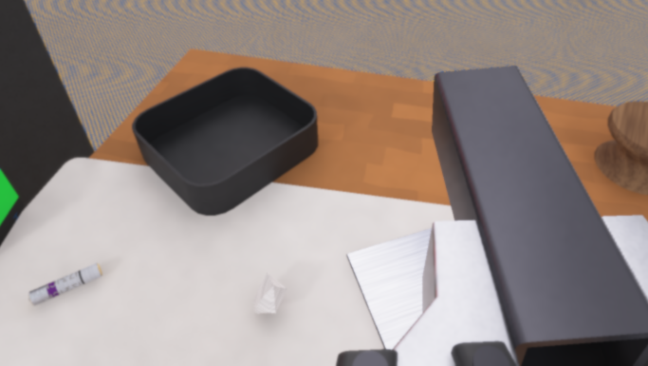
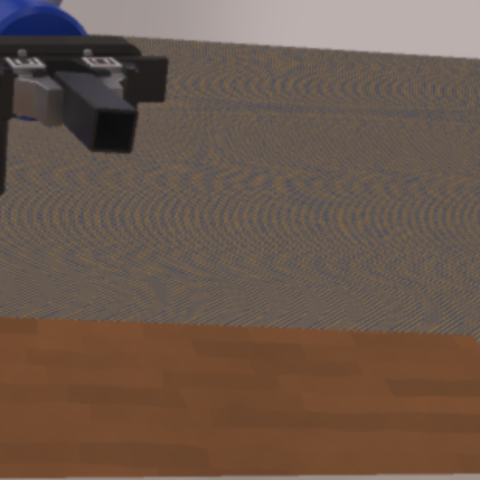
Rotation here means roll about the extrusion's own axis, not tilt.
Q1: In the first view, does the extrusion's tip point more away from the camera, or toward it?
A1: Away
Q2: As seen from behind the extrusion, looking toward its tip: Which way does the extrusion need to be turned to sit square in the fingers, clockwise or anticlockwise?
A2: Clockwise
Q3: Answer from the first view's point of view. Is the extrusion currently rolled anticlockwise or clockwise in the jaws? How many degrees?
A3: Anticlockwise, 5°
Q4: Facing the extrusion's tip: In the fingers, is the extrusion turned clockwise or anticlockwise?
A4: Clockwise
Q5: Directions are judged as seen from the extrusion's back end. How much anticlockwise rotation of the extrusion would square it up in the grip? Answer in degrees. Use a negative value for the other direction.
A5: -5
